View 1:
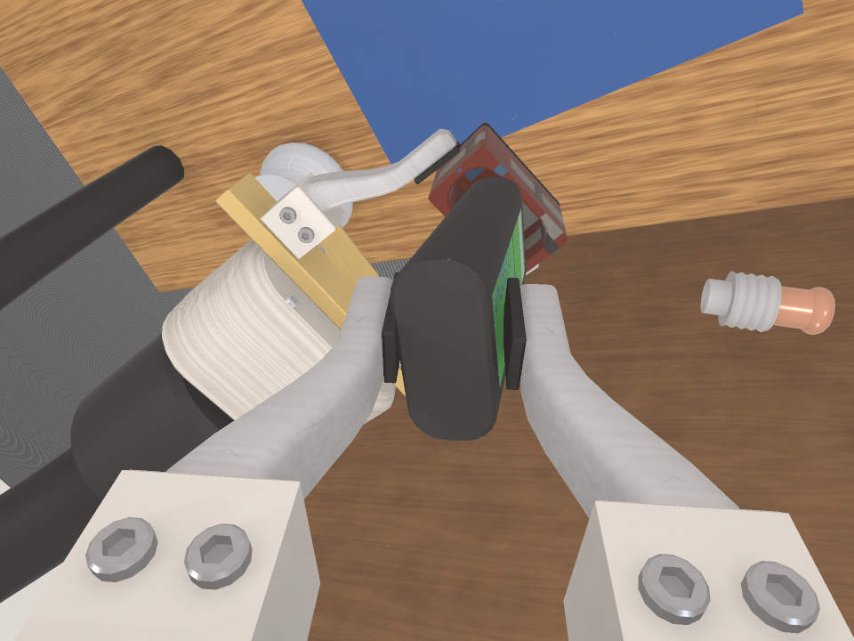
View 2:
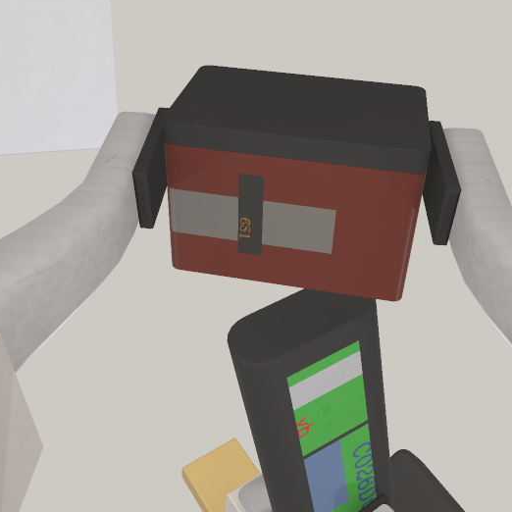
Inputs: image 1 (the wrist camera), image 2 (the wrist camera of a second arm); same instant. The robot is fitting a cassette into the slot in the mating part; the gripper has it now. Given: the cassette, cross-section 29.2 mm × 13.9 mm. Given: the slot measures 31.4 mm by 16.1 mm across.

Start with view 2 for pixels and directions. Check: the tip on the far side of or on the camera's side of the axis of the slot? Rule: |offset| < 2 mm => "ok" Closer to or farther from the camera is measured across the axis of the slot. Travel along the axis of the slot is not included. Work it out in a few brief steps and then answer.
View 2: tip at [301, 316], slot at [292, 242]
View 1: tip at [496, 236], slot at [498, 218]
Let g be the gap along the axis, d the offset away from view 2's camera, and s the offset to the right in view 2
s ≈ 2.6 mm
In view 2 it looks 13.5 mm out along the axis: 0.78 g - 0.62 d + 0.01 s = 13.5
In view 1 it looks -0.4 mm across the axis (right is positive): 0.8 d - 0.6 s = -0.4
Solving: g = 18.4 mm, d = 1.5 mm
Answer: ok

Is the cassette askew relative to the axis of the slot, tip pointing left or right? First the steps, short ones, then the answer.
Tip at [301, 316]
50 mm back along its center line: [329, 474]
If it were straight, that would be at [288, 473]
The difference has a component of 40.6 px right
At about 4.38 px/mm, that's 40.6 / 4.38 = 9.3 mm
Its tail end leans asin(9.3 / 50) = 11° that way, so its tip points left
Answer: left

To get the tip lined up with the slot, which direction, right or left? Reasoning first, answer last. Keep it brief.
Tip at [301, 316], slot at [292, 242]
Gap along the axis ≈ 18.3 mm
Pushed straight in, it lands at [308, 238]
Its miss has a component of 15.1 px right
Scale that way ≈ 5.85 px/mm
Offset = 15.1 / 5.85 = 2.6 mm
Answer: left

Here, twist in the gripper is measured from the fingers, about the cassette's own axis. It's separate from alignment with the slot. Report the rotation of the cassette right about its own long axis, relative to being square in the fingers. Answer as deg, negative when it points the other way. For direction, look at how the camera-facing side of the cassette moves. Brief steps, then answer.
Across its tip, its midline runs from [234, 348] to [363, 285]
Square in the fingers, that would run from [240, 355] to [357, 280]
So it's rolled about 9° left
Answer: -9

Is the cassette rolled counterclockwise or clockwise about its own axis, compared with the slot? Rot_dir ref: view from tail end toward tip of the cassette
clockwise
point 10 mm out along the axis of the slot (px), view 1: [498, 233]
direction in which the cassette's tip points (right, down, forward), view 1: [0.22, -0.40, 0.89]
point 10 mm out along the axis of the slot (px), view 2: [289, 286]
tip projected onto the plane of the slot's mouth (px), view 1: [497, 208]
